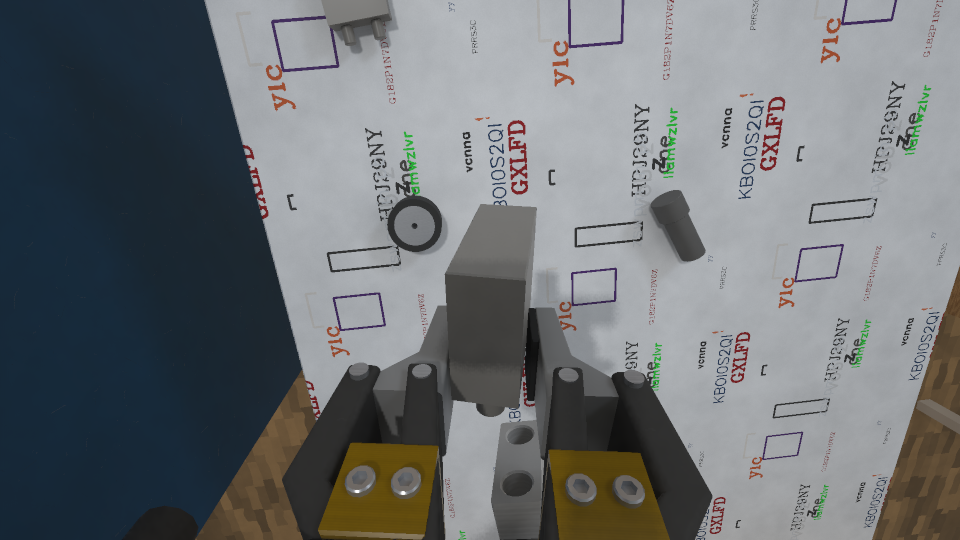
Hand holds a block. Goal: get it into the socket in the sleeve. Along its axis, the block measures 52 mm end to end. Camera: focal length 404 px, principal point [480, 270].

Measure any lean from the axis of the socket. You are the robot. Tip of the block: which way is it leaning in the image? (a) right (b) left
b

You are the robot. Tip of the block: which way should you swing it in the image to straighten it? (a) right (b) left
a

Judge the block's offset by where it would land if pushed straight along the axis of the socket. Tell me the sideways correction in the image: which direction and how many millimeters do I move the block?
Right, 2.1 mm

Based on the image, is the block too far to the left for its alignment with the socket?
Yes

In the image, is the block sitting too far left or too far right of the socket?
Left

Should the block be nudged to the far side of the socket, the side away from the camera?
No

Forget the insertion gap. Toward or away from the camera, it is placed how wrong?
Too far away from the camera

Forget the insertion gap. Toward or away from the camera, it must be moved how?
Toward the camera

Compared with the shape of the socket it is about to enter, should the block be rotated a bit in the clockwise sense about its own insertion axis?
No

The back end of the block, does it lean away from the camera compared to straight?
No

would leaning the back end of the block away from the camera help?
yes

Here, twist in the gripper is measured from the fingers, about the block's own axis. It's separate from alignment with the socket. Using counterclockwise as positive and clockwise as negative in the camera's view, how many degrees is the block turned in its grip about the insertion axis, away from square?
-7°

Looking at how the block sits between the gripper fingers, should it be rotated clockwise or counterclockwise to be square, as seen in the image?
Counterclockwise
